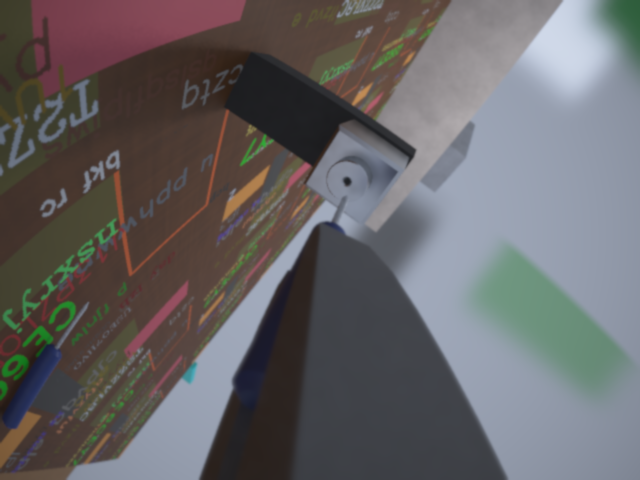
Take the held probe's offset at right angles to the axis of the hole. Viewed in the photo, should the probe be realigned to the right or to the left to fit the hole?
Left
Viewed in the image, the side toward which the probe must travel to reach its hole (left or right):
Left
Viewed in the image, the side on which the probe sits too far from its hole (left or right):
Right
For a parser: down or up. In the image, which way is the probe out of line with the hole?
down
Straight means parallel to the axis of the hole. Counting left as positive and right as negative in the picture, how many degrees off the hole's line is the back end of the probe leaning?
-5°
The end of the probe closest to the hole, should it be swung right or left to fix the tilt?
It should be swung right.
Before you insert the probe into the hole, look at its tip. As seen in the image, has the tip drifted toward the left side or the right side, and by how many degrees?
The left side, 5 degrees
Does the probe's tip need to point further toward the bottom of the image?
Yes
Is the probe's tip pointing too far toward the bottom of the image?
No
